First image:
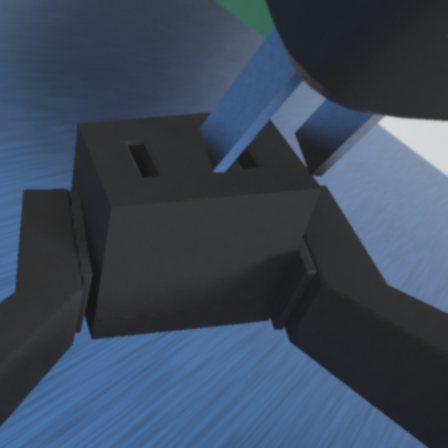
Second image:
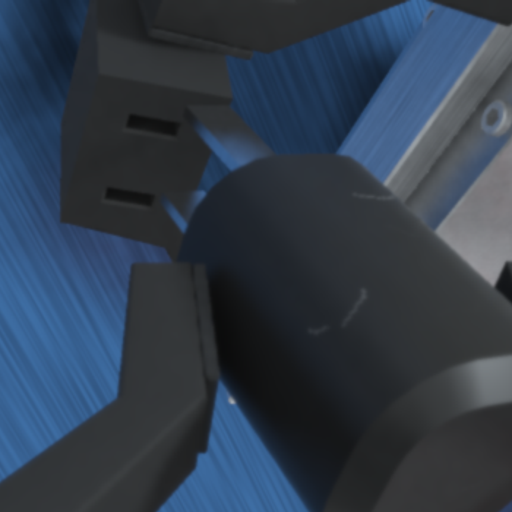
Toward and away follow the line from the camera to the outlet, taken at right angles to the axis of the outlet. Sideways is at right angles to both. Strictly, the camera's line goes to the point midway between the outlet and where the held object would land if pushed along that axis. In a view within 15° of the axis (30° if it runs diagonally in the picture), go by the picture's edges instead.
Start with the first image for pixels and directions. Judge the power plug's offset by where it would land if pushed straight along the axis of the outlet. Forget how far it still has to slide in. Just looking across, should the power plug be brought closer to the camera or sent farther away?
farther away
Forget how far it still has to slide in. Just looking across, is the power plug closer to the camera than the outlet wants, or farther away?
closer
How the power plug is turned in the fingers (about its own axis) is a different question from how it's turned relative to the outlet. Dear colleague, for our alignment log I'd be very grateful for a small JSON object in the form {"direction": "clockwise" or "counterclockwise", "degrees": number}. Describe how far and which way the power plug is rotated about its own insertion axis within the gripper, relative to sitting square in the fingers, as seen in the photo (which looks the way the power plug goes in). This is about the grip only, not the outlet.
{"direction": "clockwise", "degrees": 11}
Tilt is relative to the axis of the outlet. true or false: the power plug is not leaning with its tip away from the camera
false
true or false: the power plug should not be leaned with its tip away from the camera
true
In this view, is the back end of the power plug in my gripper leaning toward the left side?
No
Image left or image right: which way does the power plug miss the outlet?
Image right
